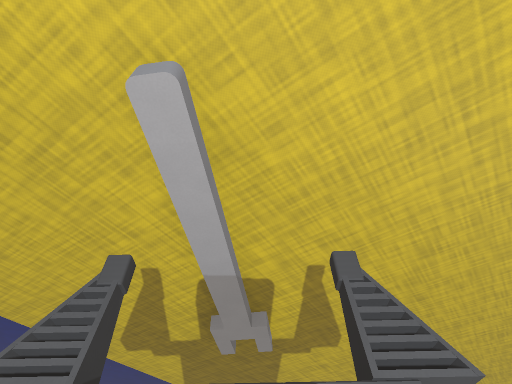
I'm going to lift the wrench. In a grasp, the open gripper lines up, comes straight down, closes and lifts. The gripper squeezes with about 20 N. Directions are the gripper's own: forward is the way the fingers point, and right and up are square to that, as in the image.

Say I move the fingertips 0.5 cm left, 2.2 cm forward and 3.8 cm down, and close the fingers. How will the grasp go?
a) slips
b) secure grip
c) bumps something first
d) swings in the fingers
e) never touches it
b

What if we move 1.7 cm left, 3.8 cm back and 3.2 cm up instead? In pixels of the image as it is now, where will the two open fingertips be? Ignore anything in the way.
(2, 304) and (312, 298)

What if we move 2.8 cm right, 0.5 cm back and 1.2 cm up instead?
(194, 250) and (407, 246)
